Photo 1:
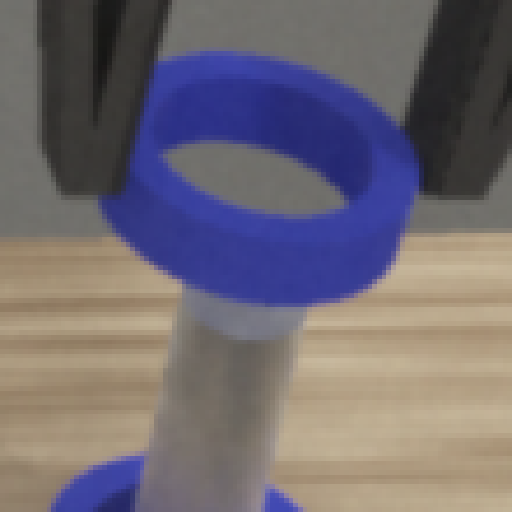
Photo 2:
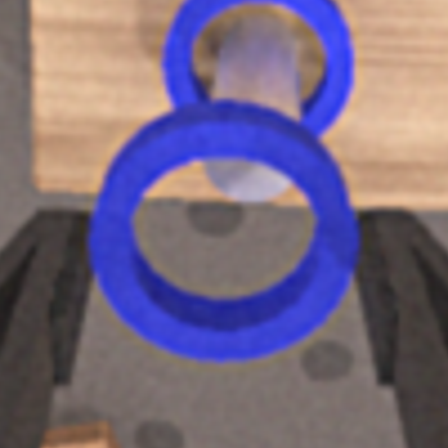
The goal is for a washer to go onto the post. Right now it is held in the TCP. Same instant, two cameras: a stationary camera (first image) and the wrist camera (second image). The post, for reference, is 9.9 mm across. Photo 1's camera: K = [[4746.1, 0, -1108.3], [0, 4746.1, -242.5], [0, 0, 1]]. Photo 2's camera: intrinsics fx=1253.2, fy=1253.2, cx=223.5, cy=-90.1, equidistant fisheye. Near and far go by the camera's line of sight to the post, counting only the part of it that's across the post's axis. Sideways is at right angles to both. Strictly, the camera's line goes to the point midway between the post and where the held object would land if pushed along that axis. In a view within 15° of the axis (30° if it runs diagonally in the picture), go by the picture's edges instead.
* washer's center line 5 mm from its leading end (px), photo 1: (259, 160)
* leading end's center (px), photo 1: (245, 210)
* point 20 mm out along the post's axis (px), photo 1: (286, 104)
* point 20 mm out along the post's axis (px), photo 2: (243, 245)

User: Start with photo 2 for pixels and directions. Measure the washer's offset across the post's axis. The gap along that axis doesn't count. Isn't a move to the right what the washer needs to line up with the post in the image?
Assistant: Yes

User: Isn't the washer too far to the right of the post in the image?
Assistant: No
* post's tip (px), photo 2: (251, 157)
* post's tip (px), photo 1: (244, 298)

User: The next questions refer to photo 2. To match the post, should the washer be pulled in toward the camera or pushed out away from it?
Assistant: Pulled in
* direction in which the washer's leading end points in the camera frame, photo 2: [0.00, -0.17, 0.99]

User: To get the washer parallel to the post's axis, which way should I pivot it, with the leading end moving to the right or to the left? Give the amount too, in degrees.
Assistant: right, 3°

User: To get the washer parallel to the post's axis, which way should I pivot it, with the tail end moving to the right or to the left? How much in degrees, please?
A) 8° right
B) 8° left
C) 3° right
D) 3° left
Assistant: D
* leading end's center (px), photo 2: (224, 217)
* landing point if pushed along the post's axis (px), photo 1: (223, 313)
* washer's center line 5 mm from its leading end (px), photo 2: (224, 240)
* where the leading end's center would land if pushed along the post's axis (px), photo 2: (229, 172)

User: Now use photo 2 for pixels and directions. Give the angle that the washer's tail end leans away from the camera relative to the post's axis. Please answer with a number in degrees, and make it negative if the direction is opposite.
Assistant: -1

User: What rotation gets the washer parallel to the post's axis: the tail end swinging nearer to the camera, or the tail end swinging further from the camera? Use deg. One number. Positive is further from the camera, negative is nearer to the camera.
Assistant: +1

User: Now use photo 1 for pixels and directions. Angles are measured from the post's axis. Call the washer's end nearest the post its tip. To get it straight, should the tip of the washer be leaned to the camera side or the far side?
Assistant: Lean it 2° to the far side.

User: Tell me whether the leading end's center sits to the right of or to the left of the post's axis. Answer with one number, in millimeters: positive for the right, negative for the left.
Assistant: -1.3

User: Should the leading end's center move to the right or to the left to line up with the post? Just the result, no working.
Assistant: right
